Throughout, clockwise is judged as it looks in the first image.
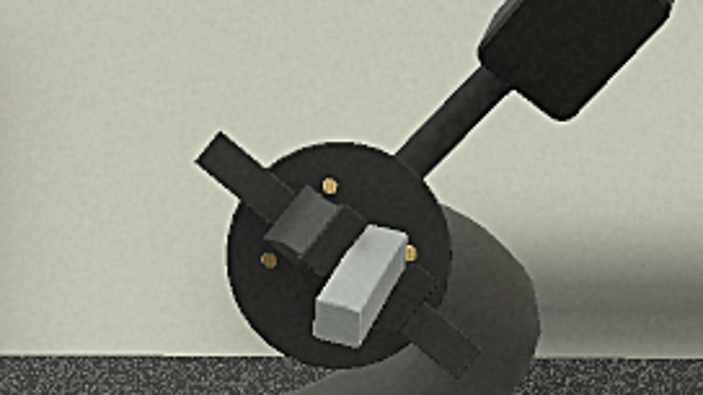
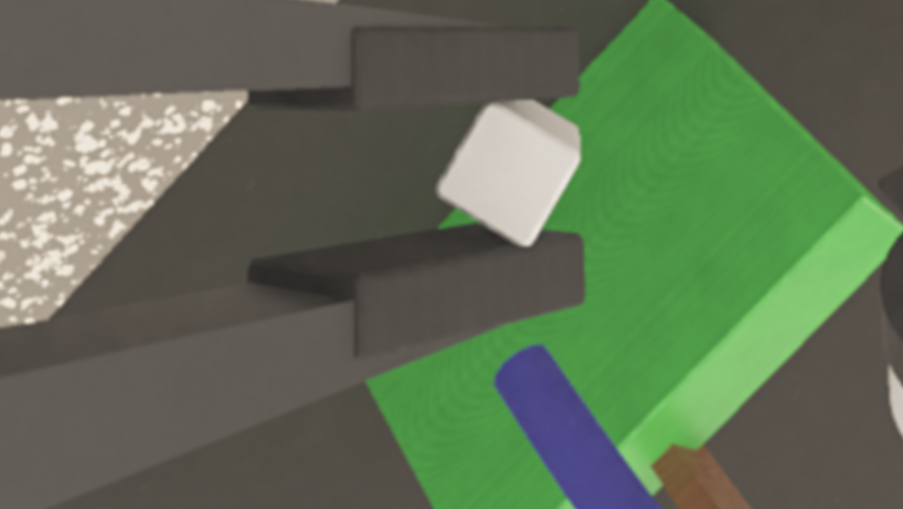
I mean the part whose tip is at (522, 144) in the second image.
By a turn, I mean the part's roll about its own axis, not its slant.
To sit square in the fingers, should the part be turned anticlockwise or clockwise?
Clockwise
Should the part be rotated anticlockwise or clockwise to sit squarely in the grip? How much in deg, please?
32 deg clockwise
